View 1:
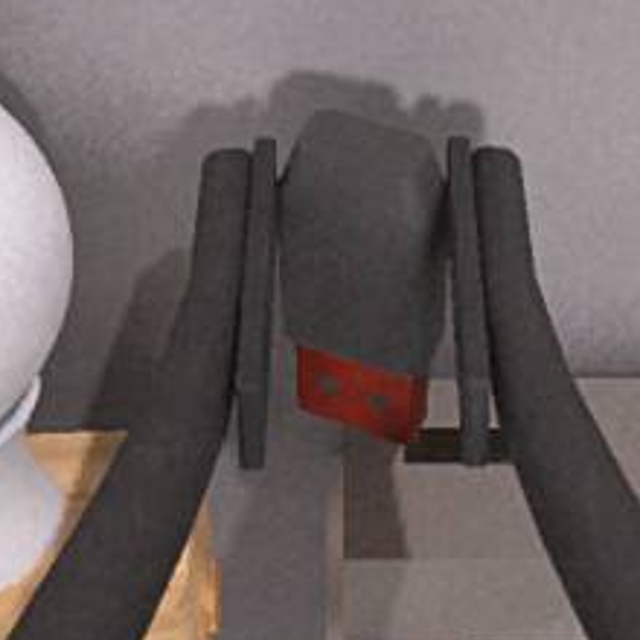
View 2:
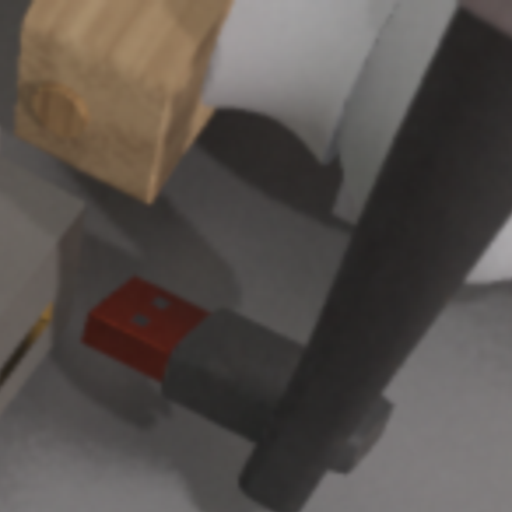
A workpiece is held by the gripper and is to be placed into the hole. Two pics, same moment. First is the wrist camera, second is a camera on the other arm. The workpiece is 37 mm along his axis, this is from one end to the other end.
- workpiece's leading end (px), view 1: [362, 412]
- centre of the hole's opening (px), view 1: [464, 445]
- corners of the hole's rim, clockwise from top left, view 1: [401, 428], [524, 427], [527, 463], [402, 464]
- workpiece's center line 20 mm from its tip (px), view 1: [363, 276]
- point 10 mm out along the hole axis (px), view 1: [467, 375]
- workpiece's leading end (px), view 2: [106, 307]
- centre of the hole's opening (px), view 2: [24, 347]
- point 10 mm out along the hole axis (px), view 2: [92, 386]
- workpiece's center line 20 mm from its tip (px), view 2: [247, 377]
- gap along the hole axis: 5.7 mm
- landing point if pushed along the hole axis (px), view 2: [68, 286]
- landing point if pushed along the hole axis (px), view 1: [362, 451]
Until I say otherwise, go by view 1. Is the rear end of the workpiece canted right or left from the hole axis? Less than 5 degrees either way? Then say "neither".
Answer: neither
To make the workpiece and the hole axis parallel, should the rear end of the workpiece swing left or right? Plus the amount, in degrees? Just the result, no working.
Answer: 0 degrees
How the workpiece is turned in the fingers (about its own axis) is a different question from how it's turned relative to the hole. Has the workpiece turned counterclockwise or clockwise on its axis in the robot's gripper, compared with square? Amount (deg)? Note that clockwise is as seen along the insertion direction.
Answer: 23 degrees clockwise
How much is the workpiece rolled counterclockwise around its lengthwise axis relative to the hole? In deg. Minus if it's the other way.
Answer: -23
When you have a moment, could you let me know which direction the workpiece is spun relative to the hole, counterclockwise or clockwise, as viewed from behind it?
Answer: Clockwise
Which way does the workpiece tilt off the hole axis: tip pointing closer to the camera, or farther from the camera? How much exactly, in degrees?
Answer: 6 degrees farther
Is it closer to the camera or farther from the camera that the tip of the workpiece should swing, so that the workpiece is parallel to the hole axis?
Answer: closer
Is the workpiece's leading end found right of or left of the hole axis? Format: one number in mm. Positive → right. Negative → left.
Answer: -10.1
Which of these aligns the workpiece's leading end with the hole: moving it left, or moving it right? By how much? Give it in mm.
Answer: 10.1 mm right
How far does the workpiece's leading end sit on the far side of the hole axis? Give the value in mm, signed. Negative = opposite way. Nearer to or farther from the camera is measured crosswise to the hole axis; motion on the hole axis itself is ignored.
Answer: -1.1
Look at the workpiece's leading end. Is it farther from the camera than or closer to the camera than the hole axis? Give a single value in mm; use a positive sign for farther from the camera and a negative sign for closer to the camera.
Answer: -1.1
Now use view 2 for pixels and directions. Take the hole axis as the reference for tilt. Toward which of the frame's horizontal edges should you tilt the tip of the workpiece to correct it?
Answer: Toward the top edge
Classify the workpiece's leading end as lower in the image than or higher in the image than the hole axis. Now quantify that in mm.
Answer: 8.9 mm higher
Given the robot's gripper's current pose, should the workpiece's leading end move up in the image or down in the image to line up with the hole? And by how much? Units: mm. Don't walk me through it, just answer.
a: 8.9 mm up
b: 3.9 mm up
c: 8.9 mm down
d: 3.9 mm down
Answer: c
